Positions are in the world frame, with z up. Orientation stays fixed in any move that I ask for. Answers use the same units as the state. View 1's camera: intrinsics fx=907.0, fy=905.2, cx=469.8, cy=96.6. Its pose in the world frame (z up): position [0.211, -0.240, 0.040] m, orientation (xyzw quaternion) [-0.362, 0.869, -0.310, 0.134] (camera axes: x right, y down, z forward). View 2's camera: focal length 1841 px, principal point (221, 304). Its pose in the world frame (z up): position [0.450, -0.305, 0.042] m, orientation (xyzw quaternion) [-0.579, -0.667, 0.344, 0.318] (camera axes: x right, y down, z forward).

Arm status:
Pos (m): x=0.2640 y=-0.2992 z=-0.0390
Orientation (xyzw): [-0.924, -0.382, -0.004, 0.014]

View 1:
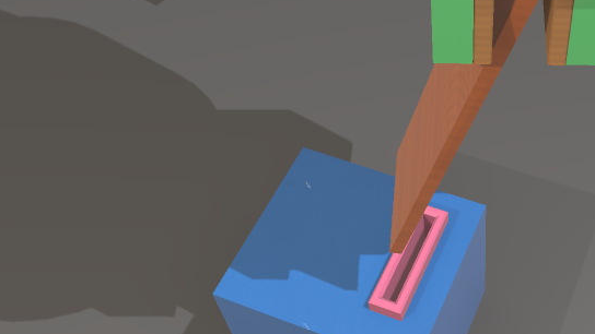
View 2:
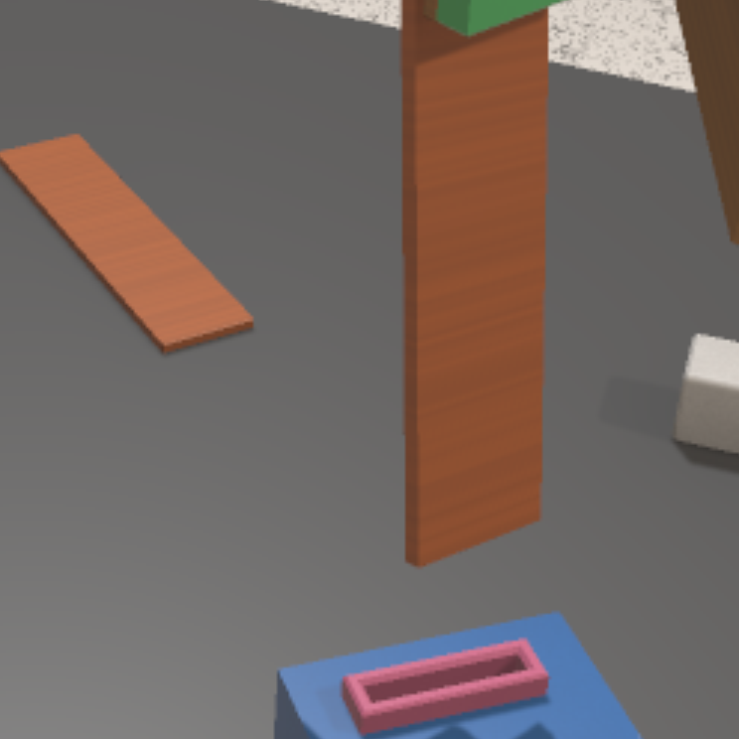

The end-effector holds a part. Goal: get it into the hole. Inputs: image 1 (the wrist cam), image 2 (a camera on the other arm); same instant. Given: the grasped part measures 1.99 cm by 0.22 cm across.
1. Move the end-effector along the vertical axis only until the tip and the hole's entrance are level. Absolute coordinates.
x=0.2640 y=-0.2992 z=-0.0603
